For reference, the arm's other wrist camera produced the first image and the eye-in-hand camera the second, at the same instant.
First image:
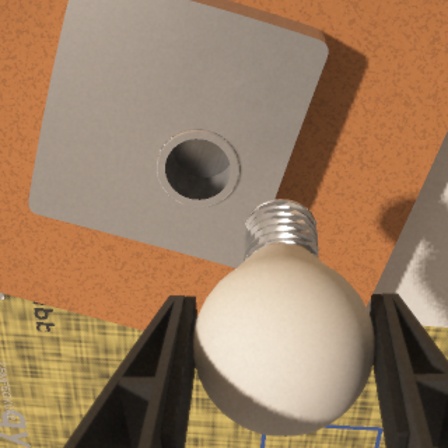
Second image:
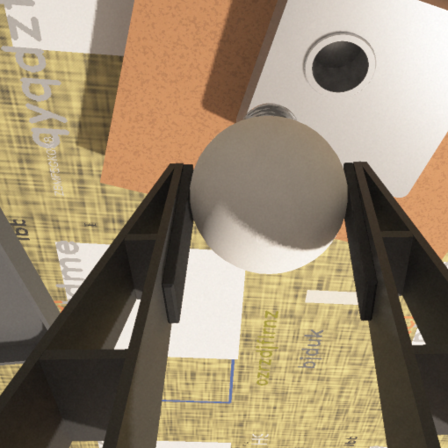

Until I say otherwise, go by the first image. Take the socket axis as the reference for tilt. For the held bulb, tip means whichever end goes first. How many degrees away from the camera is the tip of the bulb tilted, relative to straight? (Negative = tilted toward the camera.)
-11.4°
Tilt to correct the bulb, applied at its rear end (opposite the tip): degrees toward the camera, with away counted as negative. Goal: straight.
11.4°
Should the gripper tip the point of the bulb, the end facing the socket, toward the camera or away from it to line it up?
Away from it
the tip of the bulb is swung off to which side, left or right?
left
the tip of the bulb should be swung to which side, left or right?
right
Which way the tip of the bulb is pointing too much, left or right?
It points too much to the left.
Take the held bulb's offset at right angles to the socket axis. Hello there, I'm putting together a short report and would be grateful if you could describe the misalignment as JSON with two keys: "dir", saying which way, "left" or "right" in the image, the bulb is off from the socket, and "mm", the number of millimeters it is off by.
{"dir": "right", "mm": 22.9}
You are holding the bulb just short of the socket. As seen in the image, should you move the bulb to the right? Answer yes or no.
No
